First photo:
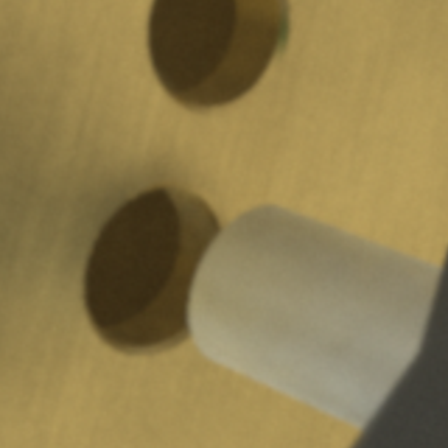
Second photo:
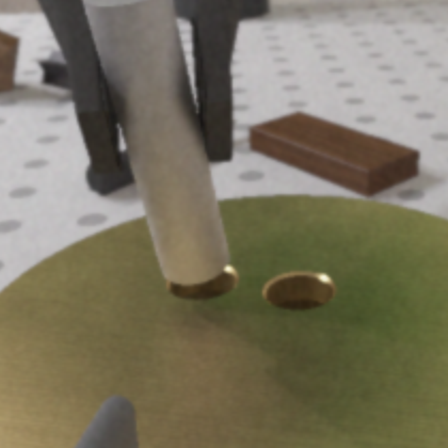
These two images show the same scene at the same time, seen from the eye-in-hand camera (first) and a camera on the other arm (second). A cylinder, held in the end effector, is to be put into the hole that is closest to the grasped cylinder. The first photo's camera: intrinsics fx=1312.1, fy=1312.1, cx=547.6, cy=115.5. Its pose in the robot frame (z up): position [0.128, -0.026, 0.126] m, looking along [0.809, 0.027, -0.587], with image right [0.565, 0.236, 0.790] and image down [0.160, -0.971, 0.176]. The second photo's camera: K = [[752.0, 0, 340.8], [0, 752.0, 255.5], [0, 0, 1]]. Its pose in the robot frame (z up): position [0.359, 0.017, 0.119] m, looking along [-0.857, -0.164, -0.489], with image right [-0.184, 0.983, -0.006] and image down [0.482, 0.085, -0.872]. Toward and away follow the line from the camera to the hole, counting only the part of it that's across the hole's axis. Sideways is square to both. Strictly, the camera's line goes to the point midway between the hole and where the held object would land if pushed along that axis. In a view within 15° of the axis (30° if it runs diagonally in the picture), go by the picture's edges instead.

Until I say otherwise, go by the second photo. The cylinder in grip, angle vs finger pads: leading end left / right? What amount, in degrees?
Right, 6 degrees

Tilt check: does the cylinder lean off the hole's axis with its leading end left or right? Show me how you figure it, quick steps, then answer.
Leading end at (196, 263)
50 mm back along its center line: (143, 57)
If it were straight, that would be at (170, 46)
The difference has a component of 28.2 px left
At about 5.22 px/mm, that's 28.2 / 5.22 = 5.4 mm
Its tail end leans asin(5.4 / 50) = 6° that way, so its leading end points right
Final answer: Right

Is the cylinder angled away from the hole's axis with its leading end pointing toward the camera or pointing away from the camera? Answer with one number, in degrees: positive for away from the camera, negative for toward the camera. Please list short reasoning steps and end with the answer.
If it were straight, the cylinder would be seen about 61° from end-on
It's seen about 55° from end-on
Its tail end leans 61 - 55 = 6° toward the camera, so its leading end points away from the camera
Final answer: 6

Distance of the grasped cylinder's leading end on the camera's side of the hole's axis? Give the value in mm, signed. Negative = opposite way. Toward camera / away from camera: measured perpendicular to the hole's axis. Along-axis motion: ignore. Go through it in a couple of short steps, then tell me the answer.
The second photo: leading end at (196, 263), hole at (202, 280)
The first photo: leading end at (250, 283), hole at (161, 268)
Let g be the gap along the axis, d the offset away from the second photo's camera, and s the offset to the right in the second photo
s ≈ -1.1 mm
In the second photo it looks 4.3 mm out along the axis: 0.86 g + 0.51 d = 4.3
In the first photo it looks 8.1 mm out along the axis: 0.65 g - 0.61 d - 0.45 s = 8.1
Solving: g = 7.6 mm, d = -4.4 mm
Final answer: 4.4

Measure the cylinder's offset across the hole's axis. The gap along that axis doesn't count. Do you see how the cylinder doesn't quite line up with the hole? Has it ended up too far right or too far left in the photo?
It's ended up too far left.
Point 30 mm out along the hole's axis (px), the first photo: (383, 356)
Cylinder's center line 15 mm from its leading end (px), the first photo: (372, 334)
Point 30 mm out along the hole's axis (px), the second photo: (189, 165)
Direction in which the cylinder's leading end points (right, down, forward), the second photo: [0.09, 0.80, 0.59]
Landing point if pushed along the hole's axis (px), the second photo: (199, 290)
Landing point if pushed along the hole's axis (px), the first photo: (200, 264)
